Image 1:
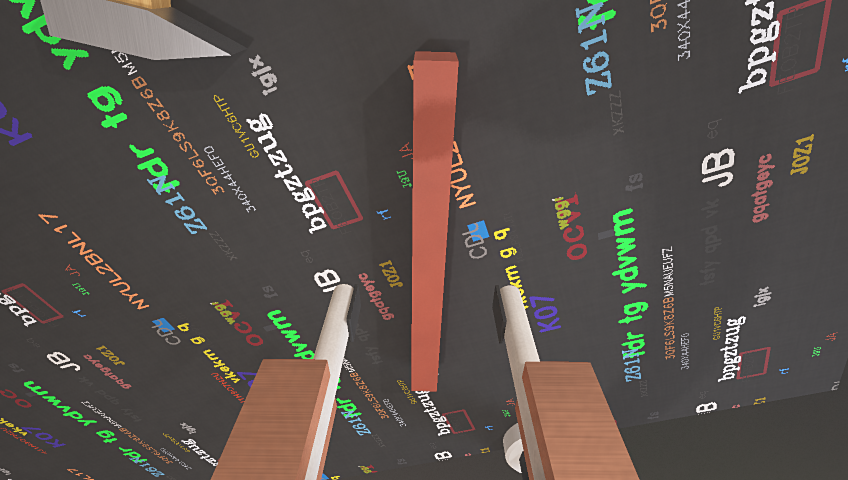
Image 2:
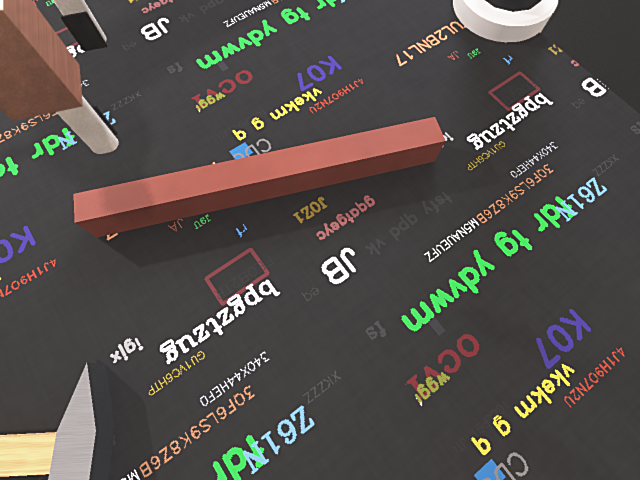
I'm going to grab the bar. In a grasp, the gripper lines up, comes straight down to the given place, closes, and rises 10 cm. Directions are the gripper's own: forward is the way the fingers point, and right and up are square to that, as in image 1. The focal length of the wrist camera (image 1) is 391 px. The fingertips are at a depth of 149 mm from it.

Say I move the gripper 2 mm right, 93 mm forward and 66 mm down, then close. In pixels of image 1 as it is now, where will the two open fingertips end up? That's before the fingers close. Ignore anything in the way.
(392, 275) and (467, 276)

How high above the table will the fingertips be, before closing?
32 mm

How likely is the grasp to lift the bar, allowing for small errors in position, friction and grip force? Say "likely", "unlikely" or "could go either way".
unlikely
